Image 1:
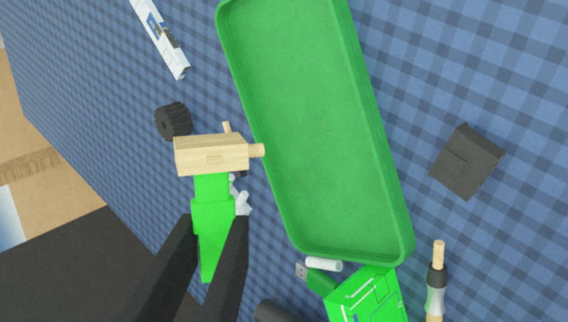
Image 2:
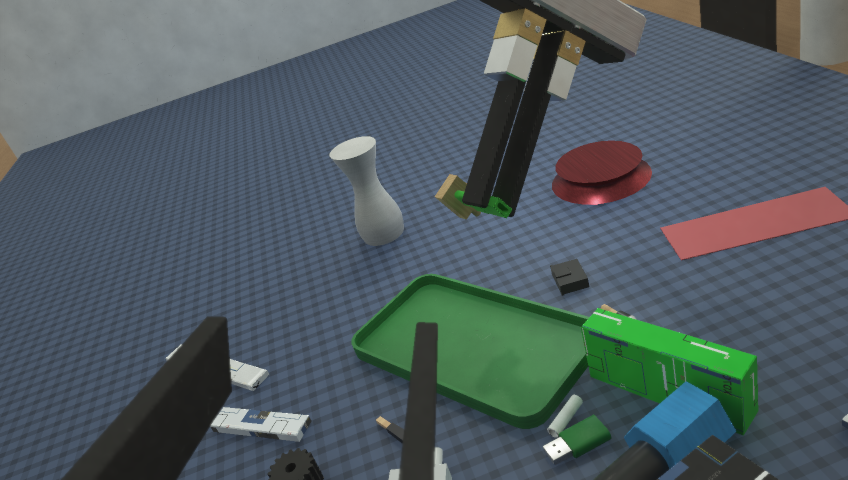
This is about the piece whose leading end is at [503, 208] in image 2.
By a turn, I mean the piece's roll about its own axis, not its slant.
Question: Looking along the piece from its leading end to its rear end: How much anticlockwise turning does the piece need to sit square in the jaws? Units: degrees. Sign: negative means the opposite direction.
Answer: 18
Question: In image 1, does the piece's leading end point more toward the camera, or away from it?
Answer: away
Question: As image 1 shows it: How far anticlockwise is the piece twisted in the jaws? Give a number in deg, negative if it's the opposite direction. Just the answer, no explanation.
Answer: 18
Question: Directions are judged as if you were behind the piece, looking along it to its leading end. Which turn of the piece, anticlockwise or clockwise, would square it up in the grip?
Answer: clockwise
